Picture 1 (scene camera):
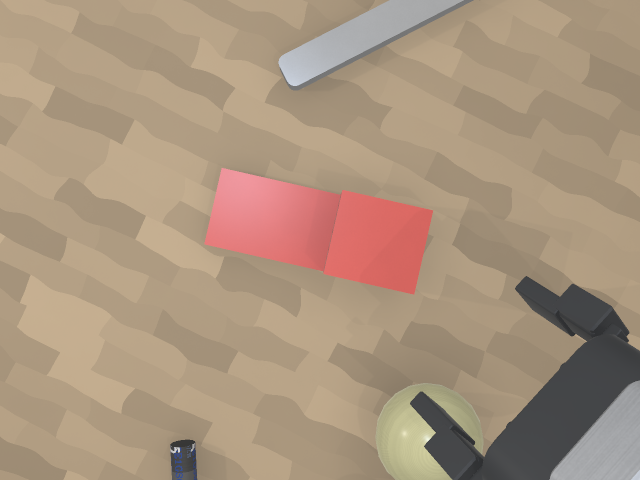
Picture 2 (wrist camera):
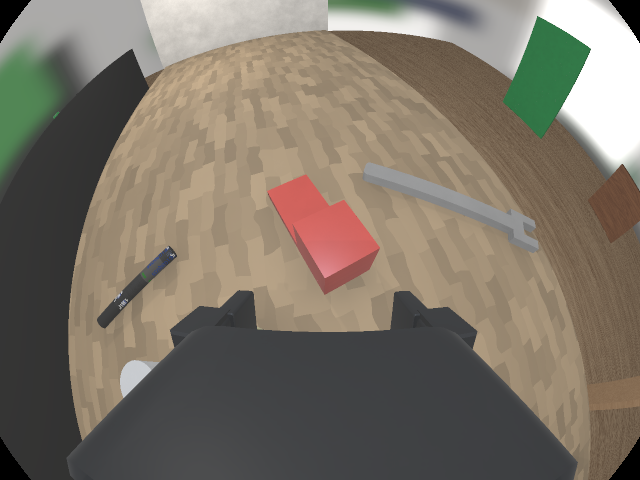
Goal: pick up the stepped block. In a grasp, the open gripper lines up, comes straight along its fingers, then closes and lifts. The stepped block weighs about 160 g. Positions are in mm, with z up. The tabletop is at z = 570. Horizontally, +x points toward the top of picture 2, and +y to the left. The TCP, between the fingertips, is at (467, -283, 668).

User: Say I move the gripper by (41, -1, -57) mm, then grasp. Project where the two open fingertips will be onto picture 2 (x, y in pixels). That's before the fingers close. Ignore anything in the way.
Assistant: (280, 273) and (368, 274)

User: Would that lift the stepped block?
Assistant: No

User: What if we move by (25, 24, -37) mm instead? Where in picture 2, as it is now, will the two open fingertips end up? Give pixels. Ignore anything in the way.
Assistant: (240, 285) and (339, 287)

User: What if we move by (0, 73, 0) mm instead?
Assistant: (147, 300) and (247, 312)
